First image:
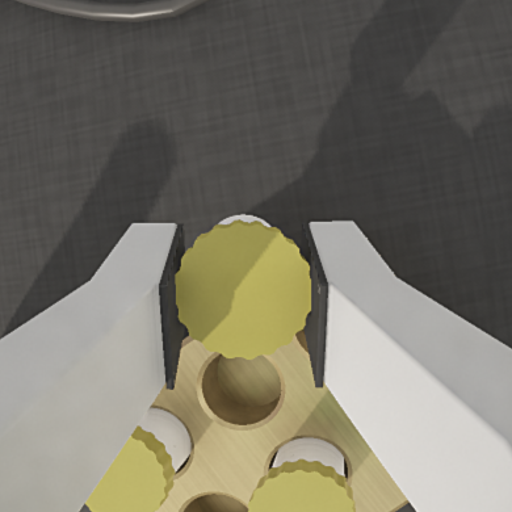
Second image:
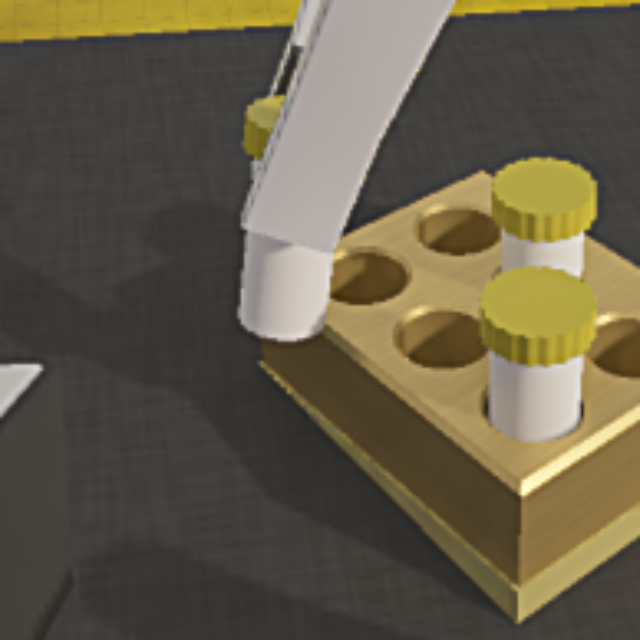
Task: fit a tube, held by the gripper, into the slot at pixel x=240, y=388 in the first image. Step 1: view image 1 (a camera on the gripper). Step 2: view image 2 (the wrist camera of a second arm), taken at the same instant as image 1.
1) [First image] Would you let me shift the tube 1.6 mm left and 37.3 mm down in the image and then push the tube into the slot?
No. Tilt the tube's rear end 9° left and 9° up in the image, pivoting on its tip. Then make that move, and slide it straight in.
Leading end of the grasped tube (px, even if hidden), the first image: (243, 252)
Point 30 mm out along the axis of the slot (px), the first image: (218, 416)
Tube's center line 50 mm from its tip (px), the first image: (243, 291)
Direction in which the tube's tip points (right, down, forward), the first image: [-0.01, 0.06, 1.00]
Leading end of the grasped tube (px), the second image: (282, 321)
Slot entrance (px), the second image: (444, 335)
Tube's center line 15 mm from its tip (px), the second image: (288, 263)
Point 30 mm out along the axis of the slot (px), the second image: (443, 231)
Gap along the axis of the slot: 5.4 mm
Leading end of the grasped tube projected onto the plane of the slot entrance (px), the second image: (283, 339)
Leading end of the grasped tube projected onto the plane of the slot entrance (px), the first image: (246, 252)

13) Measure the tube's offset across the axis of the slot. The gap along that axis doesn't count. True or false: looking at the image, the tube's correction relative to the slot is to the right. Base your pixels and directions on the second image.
True

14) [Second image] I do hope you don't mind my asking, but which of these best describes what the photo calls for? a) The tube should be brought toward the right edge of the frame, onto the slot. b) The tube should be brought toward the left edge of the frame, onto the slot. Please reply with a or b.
a
